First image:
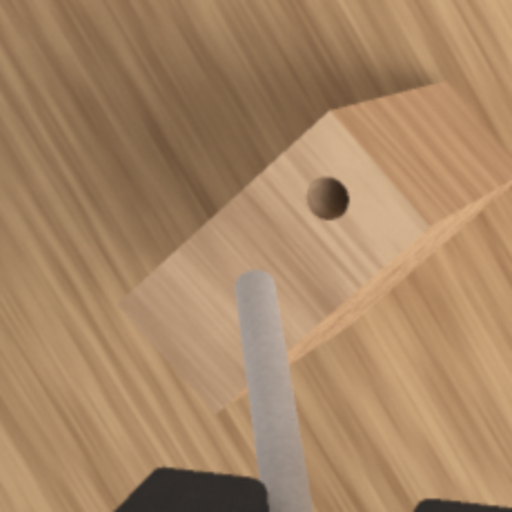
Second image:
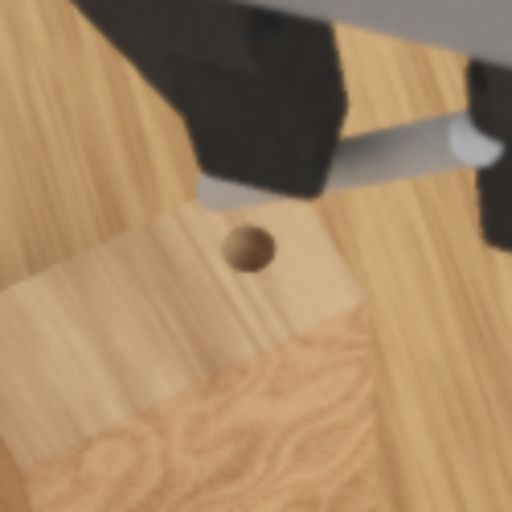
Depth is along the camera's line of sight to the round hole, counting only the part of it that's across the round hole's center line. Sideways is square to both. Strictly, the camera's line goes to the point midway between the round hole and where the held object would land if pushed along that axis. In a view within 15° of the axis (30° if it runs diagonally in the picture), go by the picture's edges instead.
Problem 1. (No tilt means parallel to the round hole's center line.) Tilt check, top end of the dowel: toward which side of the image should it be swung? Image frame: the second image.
Left
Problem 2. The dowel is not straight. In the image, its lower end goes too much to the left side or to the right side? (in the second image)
left
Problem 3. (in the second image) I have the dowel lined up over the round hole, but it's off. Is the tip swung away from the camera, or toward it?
Away from the camera.
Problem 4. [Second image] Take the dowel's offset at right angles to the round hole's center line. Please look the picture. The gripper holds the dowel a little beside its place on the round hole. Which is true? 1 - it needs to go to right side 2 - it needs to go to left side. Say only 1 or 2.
1
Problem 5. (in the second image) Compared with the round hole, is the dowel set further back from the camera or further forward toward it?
Further forward
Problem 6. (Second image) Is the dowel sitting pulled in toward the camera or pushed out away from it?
Pulled in toward the camera, 6.1 mm.
